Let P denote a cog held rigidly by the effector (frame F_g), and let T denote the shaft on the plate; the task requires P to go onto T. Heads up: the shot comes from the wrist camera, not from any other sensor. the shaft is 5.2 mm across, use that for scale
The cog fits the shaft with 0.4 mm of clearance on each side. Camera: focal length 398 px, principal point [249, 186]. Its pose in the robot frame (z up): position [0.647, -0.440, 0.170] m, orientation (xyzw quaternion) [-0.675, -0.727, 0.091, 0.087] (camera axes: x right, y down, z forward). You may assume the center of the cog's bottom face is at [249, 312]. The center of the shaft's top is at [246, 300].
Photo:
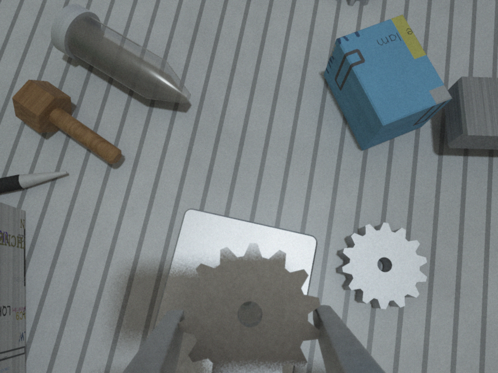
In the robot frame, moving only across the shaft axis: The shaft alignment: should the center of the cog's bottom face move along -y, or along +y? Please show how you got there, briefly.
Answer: Move right ≈ -0.9 mm, along [-0.07, 1.00, 0.00]
Move toward the bottom of the picture ≈ -2.7 mm, along [1.00, 0.07, 0.00]
y: -0.9 × 1.0 + -2.7 × 0.07 = -1.1 mm
Answer: -y
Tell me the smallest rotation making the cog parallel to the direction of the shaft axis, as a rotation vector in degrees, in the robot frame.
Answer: [0, 0, 0]
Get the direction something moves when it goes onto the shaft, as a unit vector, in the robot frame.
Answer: [0.00, 0.00, -1.00]
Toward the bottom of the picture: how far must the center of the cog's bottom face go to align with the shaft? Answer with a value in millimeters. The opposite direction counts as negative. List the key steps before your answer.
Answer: Leading end at [249, 312], shaft at [246, 300]
Gap along the axis ≈ 10.2 mm
Pushed straight on, it lands at [249, 310]
Its miss has a component of 9.6 px toward the bottom of the picture
Scale that way ≈ 3.63 px/mm
Offset = 9.6 / 3.63 = 2.6 mm
Answer: -2.6
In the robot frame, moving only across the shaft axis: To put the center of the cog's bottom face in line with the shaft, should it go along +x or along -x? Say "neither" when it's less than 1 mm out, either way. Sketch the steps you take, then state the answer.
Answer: Move right ≈ -0.9 mm, along [-0.07, 1.00, 0.00]
Move toward the bottom of the picture ≈ -2.7 mm, along [1.00, 0.07, 0.00]
x: -0.9 × -0.07 + -2.7 × 1.0 = -2.6 mm
Answer: -x
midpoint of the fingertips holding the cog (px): [248, 315]
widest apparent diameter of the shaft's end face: 11 px
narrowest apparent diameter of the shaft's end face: 11 px
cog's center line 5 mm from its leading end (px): [249, 313]
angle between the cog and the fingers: 28 degrees
